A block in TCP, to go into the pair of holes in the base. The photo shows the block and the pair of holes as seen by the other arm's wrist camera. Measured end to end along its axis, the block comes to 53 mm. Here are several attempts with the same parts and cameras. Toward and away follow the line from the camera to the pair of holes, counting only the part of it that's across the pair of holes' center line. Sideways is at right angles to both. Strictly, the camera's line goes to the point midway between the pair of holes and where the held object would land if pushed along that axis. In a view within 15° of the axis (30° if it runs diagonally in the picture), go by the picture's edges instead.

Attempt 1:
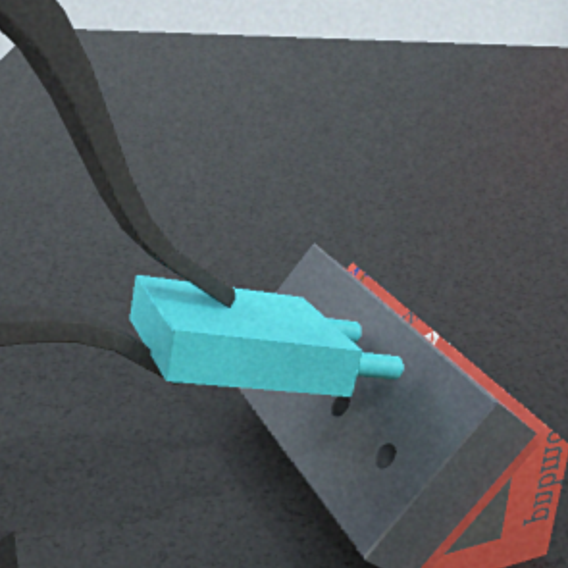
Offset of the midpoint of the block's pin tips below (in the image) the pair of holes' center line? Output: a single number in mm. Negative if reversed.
-17

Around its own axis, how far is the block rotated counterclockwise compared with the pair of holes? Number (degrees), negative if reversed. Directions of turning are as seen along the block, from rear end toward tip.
3.8

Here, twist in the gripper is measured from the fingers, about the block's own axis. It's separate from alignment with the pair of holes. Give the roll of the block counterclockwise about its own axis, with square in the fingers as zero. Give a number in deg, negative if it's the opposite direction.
-8.2
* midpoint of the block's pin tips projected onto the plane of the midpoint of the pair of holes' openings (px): (390, 359)
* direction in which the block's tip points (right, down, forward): [0.89, 0.04, 0.46]
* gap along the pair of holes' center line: 5 mm

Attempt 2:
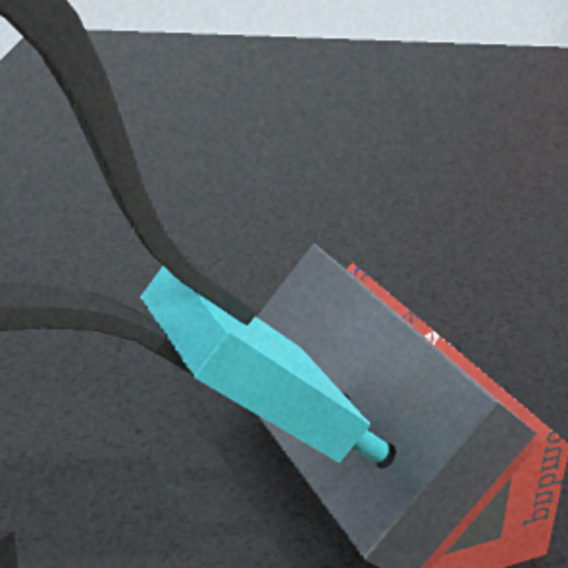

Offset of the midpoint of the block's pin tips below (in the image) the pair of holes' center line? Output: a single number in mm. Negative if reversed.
0

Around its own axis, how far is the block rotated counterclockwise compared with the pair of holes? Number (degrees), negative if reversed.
0.0

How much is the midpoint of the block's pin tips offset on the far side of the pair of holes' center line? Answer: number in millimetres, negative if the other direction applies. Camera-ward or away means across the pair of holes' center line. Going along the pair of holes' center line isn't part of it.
0

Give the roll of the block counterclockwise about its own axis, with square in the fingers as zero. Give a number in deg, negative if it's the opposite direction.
0.0
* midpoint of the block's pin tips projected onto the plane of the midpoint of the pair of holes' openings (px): (361, 429)
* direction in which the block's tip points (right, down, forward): [0.64, 0.38, 0.67]
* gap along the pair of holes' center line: 2 mm

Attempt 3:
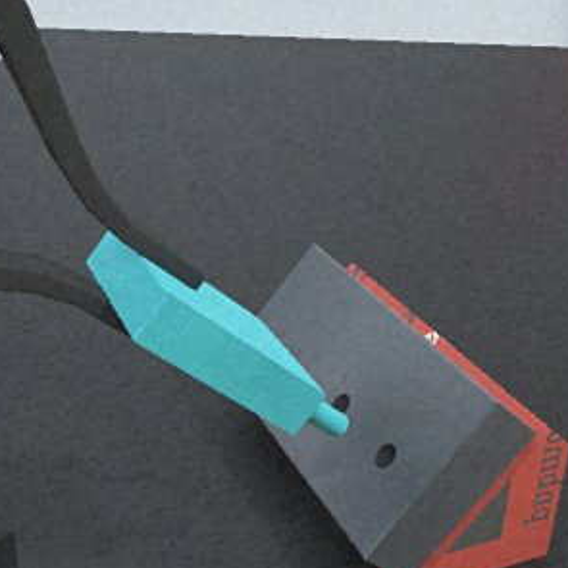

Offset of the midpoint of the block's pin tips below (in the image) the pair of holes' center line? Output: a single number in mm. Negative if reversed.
0

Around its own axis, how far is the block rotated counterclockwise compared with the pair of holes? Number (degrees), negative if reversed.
0.0

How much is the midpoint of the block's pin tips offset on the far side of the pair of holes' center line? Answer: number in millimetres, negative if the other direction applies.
0

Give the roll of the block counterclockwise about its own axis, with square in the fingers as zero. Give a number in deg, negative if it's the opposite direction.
0.0
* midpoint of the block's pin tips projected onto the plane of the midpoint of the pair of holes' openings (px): (361, 428)
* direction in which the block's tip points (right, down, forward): [0.64, 0.38, 0.67]
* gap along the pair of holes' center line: 15 mm
